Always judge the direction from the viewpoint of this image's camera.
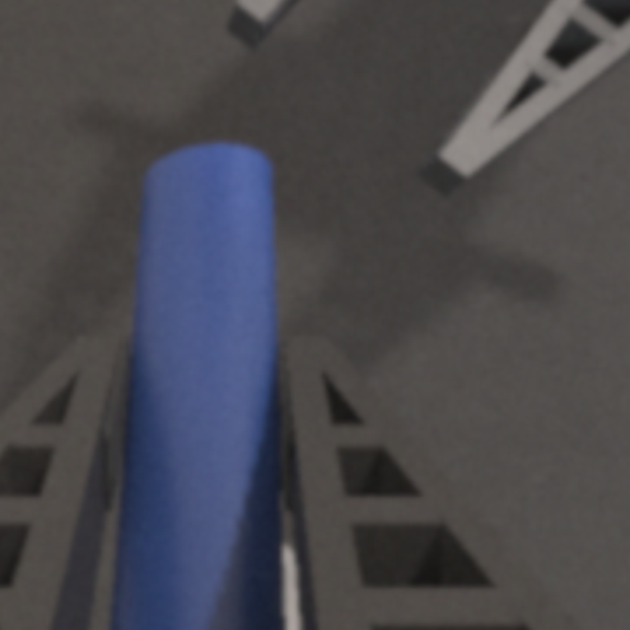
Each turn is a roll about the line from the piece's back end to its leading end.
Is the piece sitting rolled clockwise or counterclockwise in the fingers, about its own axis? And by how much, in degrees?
16.9° counterclockwise
